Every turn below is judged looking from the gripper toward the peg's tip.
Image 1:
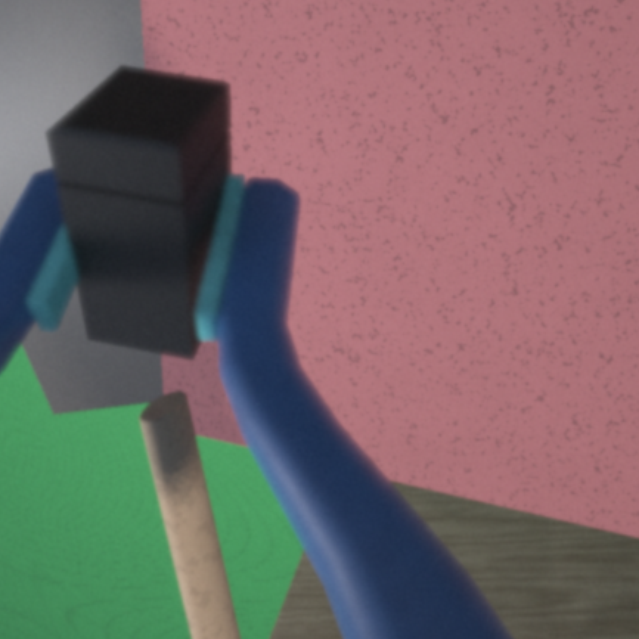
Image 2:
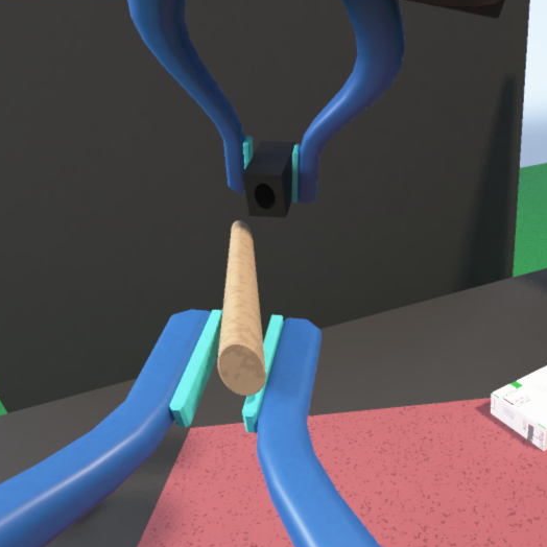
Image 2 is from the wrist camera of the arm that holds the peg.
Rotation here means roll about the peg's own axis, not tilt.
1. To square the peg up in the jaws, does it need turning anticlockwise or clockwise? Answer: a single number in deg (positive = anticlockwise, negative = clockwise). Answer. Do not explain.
-20
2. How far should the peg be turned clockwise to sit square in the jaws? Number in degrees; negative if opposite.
20
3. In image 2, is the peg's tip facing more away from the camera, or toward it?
Away
